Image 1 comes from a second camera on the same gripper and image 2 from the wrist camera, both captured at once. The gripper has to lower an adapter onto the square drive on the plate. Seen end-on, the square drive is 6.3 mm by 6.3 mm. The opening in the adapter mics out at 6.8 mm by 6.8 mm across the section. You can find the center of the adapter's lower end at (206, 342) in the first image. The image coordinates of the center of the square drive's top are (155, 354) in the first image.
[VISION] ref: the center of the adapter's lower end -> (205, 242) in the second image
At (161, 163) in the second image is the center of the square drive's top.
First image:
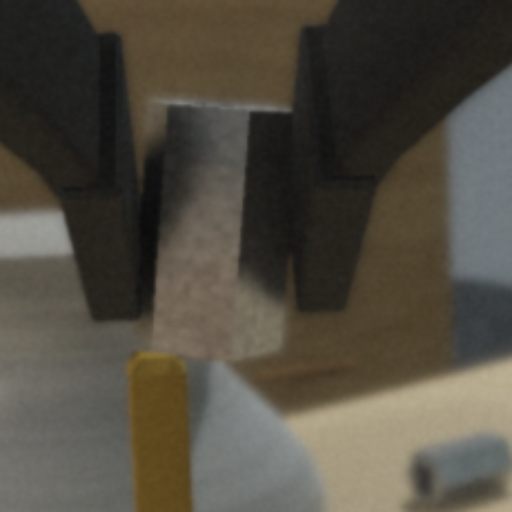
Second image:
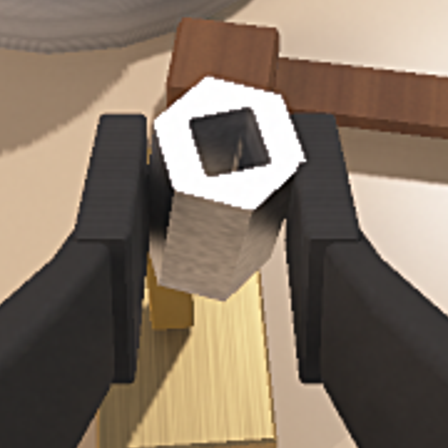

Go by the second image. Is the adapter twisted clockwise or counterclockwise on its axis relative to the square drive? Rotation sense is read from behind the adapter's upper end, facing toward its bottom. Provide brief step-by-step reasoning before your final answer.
Across its bottom, its midline runs from (149, 255) to (259, 230)
Matched to the square drive, that would run from (147, 243) to (262, 241)
So it's rolled about 13° counterclockwise
Final answer: counterclockwise
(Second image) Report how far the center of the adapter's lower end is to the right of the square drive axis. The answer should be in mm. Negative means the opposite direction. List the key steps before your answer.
Bottom at (205, 242), square drive at (161, 163)
Gap along the axis ≈ 3.8 mm
Pushed straight on, it lands at (205, 257)
Its miss has a component of 39.8 px right
Scale that way ≈ 8.53 px/mm
Offset = 39.8 / 8.53 = 4.7 mm
Final answer: 4.7
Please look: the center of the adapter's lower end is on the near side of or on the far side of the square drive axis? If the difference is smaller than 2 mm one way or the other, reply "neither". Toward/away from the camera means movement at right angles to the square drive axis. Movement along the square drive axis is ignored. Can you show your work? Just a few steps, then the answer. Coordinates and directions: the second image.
The second image: bottom at (205, 242), square drive at (161, 163)
The first image: bottom at (206, 342), square drive at (155, 354)
Let g be the gap along the axis, d the offset away from the second image's camera, and s the offset to the right in the second image
s ≈ 4.7 mm
In the second image it looks -9.1 mm out along the axis: 0.51 g + 0.86 d - 0.03 s = -9.1
In the first image it looks 0.9 mm out along the axis: 0.98 g + 0.22 d = 0.9
Solving: g = 3.8 mm, d = -12.6 mm
Final answer: near side
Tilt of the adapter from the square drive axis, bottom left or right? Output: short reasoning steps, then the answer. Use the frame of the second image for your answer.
Bottom at (205, 242)
20 mm back along its center line: (225, 156)
If it were straight, that would be at (203, 149)
The difference has a component of 21.6 px right
At about 10.25 px/mm, that's 21.6 / 10.25 = 2.1 mm
Its upper end leans asin(2.1 / 20) = 6° that way, so its bottom points left
Final answer: left
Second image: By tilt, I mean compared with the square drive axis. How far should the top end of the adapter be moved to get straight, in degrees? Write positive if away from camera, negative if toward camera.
+2°
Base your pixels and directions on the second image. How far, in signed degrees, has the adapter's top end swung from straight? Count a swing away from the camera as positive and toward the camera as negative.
-2°
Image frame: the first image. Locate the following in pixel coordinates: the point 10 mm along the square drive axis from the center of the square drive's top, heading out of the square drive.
(151, 263)
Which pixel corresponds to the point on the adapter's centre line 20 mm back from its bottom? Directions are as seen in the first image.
(220, 136)
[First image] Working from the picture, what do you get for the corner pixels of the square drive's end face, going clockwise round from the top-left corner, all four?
(131, 350), (178, 348), (181, 358), (132, 361)
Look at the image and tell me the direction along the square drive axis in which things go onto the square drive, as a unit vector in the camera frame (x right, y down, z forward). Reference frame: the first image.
[0.04, 1.00, 0.07]
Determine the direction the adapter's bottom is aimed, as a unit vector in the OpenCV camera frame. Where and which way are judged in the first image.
[-0.07, 0.99, 0.10]
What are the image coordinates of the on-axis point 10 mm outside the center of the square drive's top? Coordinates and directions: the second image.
(157, 118)
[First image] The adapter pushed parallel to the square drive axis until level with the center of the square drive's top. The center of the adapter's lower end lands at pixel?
(207, 380)
